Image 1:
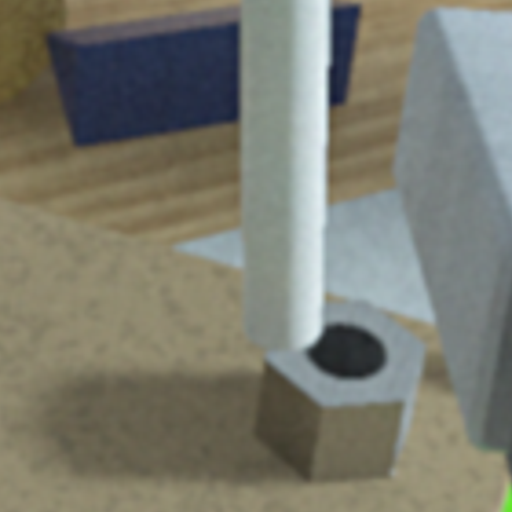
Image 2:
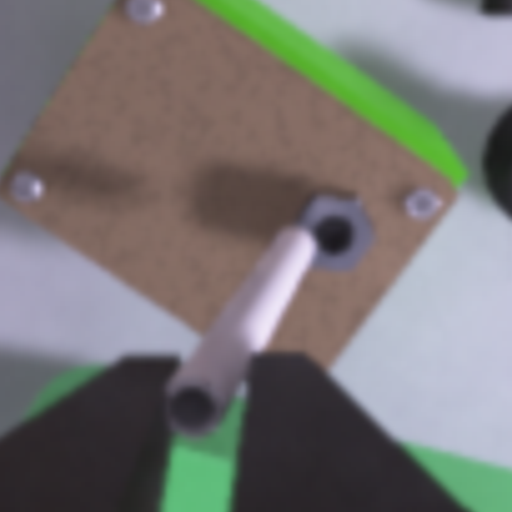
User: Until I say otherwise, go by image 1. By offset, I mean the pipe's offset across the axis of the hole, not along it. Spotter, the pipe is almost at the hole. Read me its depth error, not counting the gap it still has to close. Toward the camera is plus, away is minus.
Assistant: +4 mm

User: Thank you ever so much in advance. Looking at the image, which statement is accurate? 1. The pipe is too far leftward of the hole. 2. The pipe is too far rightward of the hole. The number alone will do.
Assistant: 1

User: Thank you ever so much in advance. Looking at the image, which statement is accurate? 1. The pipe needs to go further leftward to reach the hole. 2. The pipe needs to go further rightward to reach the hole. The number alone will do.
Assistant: 2

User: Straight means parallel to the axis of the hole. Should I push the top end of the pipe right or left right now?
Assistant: Right
